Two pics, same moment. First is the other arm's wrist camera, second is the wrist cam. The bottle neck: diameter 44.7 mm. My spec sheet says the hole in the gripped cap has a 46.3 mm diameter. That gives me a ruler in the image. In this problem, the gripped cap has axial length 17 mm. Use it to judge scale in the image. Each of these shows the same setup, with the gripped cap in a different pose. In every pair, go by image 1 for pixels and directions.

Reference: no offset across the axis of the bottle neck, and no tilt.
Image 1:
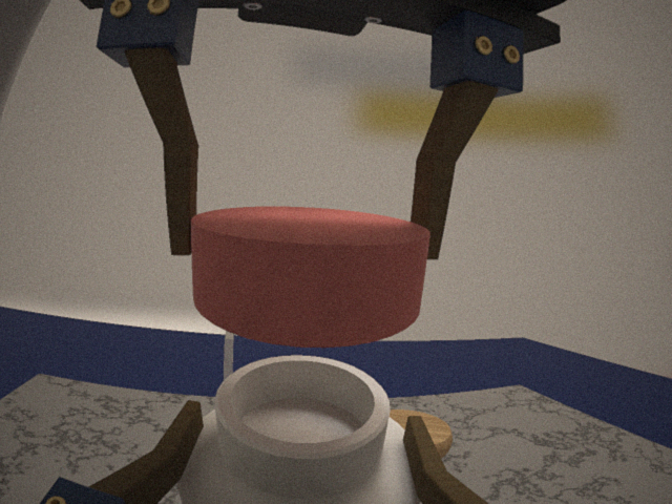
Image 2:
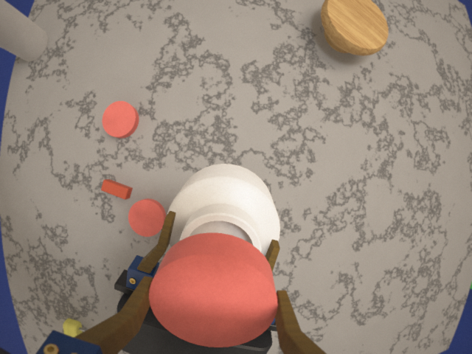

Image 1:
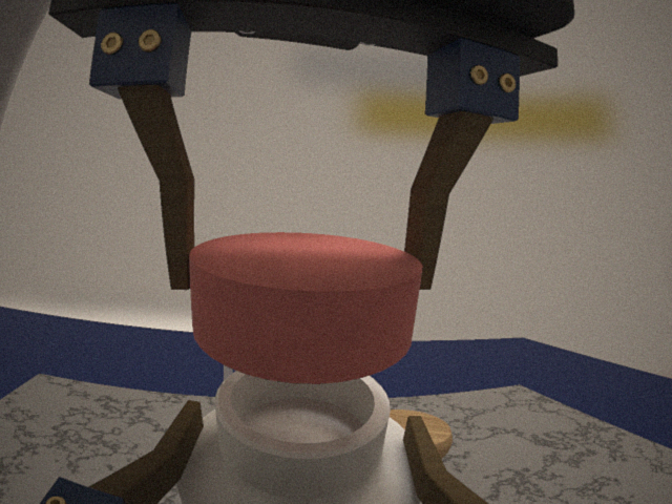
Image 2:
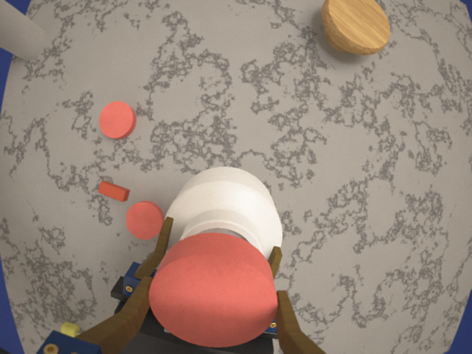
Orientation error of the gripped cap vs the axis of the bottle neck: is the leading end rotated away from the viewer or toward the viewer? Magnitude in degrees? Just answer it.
0°
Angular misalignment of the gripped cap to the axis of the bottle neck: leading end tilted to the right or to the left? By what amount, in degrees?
0°
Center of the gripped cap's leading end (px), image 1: (302, 325)
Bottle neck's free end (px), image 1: (302, 395)
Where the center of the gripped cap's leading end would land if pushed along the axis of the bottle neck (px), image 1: (300, 394)
